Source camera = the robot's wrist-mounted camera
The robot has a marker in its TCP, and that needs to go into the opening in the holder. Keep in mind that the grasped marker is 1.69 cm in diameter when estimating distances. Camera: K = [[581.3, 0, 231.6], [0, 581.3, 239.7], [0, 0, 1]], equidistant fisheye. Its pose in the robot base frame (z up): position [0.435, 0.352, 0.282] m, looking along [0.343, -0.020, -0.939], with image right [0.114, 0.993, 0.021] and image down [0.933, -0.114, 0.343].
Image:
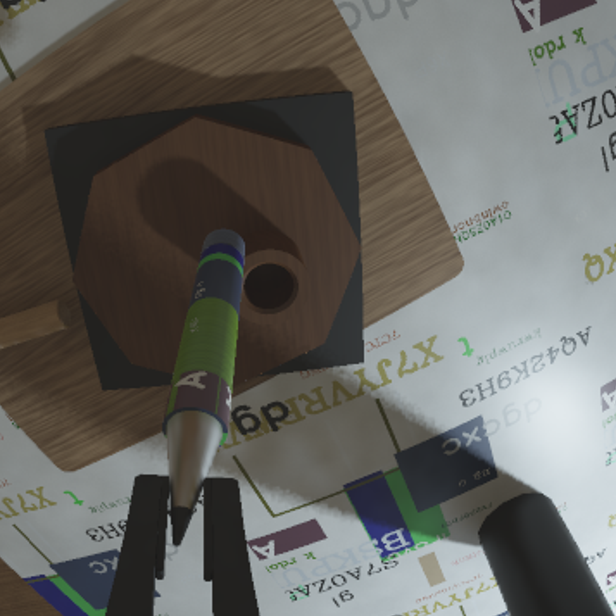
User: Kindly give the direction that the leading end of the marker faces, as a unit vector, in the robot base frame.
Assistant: [-0.11, 0.10, -0.99]
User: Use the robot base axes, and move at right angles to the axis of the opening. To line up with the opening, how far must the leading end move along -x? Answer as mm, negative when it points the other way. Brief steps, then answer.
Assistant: Move right ≈ 16.8 mm, along [0.00, 1.00, 0.00]
Move farther from the camera ≈ 28.4 mm, along [1.00, 0.00, 0.00]
x: 16.8 × 0.0 + 28.4 × 1.0 = 28.4 mm
=> -28.4
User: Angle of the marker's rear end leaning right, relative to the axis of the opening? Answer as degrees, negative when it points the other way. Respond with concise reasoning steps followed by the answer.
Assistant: Leading end at (224, 246)
50 mm back along its center line: (212, 316)
If it were straight, that would be at (225, 301)
The difference has a component of 14.8 px left
At about 3.07 px/mm, that's 14.8 / 3.07 = 4.8 mm
Its rear end leans asin(4.8 / 50) = 6° that way, so its leading end points right
=> -6
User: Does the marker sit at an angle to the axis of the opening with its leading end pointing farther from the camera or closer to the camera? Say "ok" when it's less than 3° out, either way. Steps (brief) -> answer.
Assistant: If it were straight, the marker would be seen about 21° from end-on
It's seen about 28° from end-on
Its rear end leans 28 - 21 = 7° farther from the camera, so its leading end points closer to the camera
=> closer
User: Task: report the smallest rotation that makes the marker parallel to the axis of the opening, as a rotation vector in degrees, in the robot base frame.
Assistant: [-6, -6, 0]
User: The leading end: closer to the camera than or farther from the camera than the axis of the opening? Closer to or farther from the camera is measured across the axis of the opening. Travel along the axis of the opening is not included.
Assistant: closer
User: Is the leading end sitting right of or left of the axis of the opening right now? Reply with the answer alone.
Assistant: left
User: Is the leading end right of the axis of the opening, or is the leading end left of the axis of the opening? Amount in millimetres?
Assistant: left, 16.8 mm
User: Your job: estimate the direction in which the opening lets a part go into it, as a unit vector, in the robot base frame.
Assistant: [0.00, 0.00, -1.00]
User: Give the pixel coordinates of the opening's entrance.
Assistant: (269, 288)
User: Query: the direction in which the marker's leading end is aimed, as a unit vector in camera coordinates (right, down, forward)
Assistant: [0.06, -0.45, 0.89]
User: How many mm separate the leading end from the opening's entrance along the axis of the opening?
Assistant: 16.3 mm
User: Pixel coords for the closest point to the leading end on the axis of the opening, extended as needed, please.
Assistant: (272, 304)
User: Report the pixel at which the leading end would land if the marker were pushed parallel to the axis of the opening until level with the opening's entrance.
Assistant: (223, 233)
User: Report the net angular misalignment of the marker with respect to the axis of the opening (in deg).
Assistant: 8°
